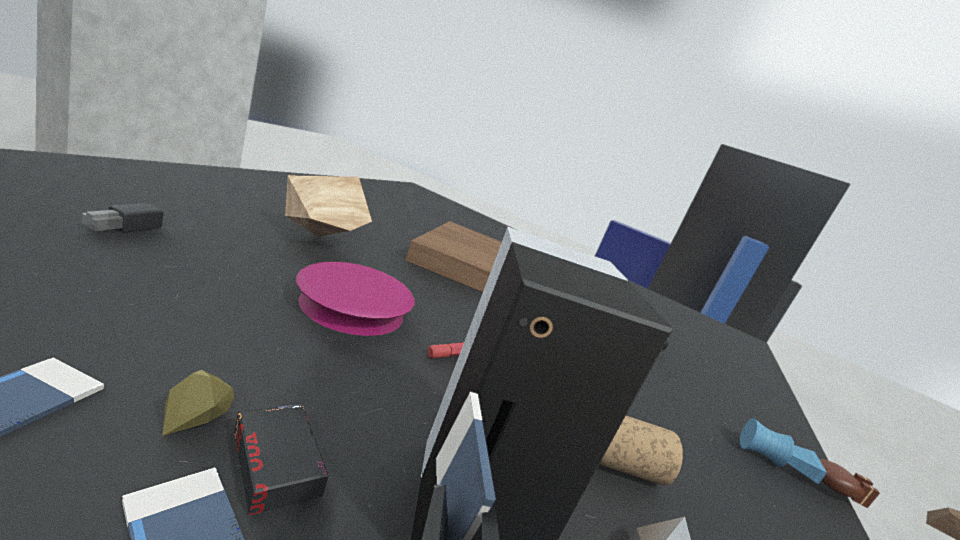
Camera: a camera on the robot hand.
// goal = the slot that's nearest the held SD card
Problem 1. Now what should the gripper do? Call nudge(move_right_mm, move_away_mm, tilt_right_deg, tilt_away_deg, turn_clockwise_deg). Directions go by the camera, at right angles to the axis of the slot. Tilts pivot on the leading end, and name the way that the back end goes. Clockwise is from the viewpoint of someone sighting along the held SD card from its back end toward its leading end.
nudge(10.2, 4.8, -7, -4, -4)
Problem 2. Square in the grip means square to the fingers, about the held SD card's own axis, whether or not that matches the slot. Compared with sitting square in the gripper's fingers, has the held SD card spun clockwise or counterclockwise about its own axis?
Clockwise
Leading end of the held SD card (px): (456, 426)
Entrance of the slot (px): (492, 438)
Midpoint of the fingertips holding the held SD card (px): (464, 502)
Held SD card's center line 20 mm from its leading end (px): (461, 489)
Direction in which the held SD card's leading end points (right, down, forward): [-0.12, -0.38, 0.92]
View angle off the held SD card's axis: 43°
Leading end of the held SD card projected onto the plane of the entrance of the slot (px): (456, 423)
